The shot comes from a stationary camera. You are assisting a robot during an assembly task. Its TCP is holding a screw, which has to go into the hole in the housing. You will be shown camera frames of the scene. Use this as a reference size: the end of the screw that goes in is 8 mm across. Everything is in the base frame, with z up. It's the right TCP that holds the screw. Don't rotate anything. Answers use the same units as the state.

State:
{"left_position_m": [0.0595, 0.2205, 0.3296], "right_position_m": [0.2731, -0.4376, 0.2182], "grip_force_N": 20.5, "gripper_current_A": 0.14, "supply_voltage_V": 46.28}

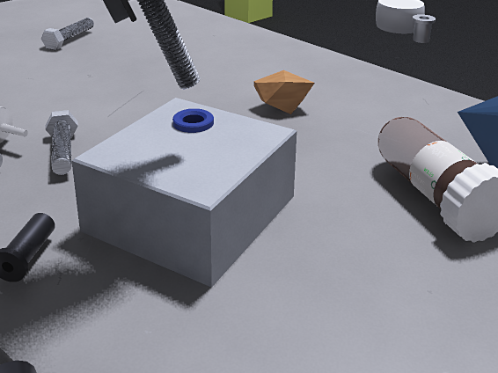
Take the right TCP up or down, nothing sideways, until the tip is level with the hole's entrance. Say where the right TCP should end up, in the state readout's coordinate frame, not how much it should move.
[0.2731, -0.4376, 0.1956]
